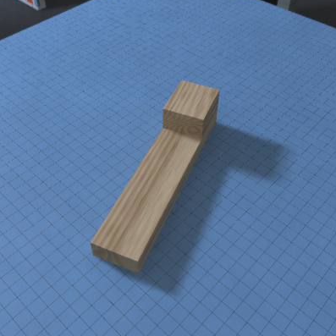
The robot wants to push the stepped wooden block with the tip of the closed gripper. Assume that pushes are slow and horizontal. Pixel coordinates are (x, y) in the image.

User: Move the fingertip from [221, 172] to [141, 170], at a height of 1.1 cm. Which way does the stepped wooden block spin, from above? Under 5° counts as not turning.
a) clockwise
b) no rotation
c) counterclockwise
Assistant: a
